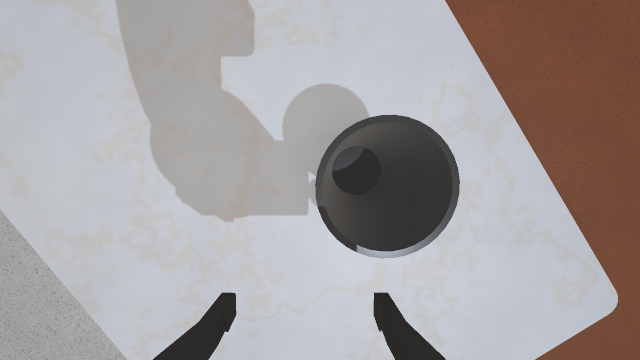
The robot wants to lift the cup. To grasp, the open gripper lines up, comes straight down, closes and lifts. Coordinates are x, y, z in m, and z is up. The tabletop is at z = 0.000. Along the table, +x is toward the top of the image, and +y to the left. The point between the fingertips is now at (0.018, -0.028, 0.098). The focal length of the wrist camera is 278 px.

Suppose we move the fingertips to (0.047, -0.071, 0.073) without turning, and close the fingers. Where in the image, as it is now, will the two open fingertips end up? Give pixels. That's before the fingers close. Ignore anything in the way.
(314, 236) and (434, 236)

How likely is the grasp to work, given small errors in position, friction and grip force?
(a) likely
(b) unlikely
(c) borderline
b
